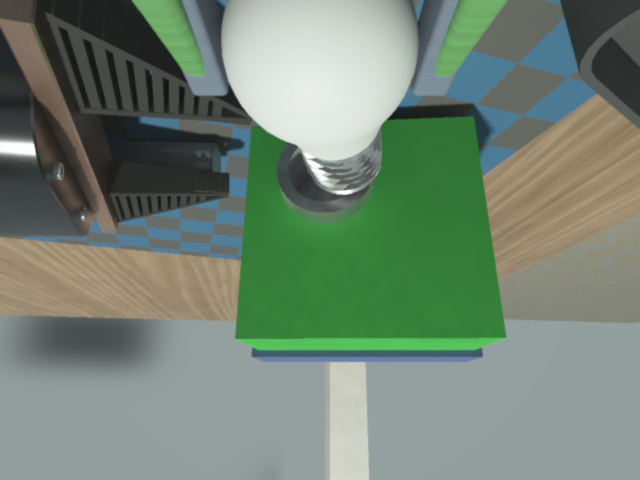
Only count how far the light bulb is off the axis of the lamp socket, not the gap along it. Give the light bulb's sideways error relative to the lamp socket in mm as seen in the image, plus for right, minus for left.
+7.0 mm
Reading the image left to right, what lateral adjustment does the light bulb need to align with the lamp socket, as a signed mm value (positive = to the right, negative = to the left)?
-7.0 mm
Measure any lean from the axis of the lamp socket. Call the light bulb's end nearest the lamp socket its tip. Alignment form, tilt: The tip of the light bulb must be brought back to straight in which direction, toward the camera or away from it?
The tip must be brought back 3.0° toward the camera.
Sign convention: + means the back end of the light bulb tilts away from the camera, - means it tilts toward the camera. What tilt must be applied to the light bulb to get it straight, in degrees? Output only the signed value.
+3.0
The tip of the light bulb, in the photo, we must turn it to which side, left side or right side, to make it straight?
left
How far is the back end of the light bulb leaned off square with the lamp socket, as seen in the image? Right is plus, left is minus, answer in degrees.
-4.9°
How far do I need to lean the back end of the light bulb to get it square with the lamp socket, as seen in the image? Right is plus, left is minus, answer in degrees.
4.9°
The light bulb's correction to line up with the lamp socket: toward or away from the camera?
Away
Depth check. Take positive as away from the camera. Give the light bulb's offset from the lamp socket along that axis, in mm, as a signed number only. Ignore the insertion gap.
-0.6
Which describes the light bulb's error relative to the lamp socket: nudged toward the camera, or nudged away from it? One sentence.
It's nudged toward the camera.
